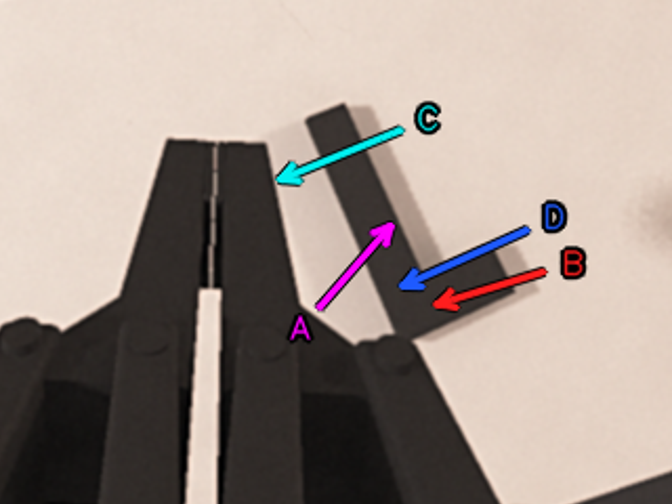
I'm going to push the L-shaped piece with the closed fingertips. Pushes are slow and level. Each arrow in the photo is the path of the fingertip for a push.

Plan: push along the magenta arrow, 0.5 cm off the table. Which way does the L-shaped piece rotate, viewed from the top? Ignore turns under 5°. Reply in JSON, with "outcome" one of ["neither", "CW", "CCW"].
{"outcome": "neither"}
